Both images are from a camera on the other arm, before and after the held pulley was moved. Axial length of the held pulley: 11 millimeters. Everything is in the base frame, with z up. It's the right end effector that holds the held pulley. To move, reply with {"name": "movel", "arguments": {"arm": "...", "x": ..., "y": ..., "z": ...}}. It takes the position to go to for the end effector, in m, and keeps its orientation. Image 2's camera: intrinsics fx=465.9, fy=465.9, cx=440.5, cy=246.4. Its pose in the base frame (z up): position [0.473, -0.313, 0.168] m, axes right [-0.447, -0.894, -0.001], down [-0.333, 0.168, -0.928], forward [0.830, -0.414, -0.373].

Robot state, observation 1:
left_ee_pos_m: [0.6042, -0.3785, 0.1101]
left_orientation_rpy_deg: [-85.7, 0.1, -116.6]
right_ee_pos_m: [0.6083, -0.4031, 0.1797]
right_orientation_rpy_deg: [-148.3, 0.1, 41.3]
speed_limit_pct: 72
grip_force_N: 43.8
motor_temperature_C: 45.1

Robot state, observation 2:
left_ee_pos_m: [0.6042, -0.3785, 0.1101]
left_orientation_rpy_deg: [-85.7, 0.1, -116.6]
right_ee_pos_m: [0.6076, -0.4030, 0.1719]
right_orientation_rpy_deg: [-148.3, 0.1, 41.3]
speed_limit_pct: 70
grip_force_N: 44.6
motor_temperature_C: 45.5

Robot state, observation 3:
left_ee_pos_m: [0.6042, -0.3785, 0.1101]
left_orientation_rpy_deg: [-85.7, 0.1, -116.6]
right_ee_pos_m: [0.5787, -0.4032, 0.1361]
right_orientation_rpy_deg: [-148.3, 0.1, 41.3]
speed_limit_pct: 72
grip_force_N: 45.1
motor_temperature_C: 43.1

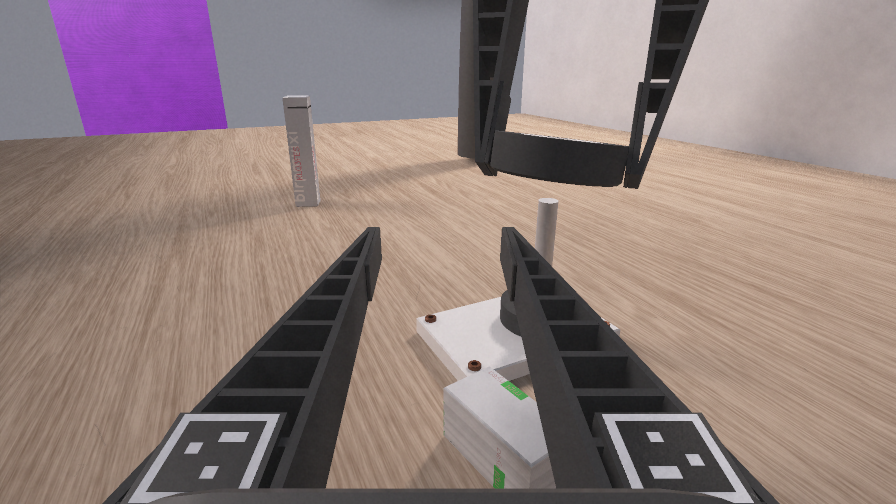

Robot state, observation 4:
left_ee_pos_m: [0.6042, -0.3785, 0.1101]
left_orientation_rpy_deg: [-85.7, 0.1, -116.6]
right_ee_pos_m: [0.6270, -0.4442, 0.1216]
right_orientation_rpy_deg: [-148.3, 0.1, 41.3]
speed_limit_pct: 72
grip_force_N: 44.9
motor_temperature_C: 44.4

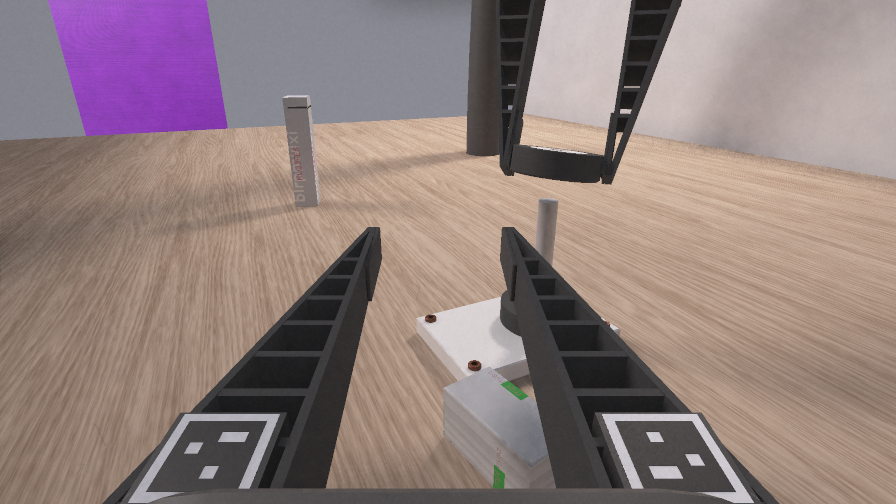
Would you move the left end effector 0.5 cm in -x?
{"name": "movel", "arguments": {"arm": "left", "x": 0.5992, "y": -0.3785, "z": 0.1101}}
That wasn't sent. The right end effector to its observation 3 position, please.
{"name": "movel", "arguments": {"arm": "right", "x": 0.5787, "y": -0.4032, "z": 0.1361}}
